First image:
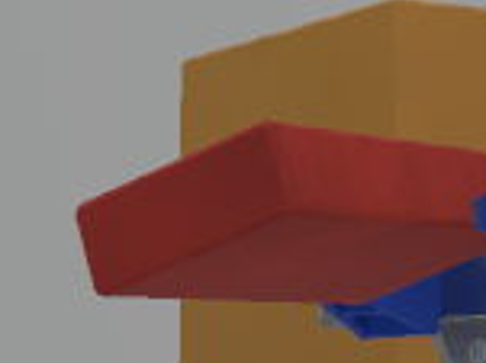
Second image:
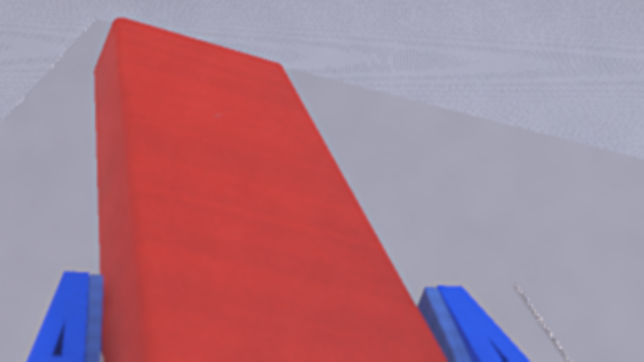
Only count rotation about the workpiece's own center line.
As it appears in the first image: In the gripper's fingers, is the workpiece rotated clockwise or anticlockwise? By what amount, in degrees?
anticlockwise, 17 degrees
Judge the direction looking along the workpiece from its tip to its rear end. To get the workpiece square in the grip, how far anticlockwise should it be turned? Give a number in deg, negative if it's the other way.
-17
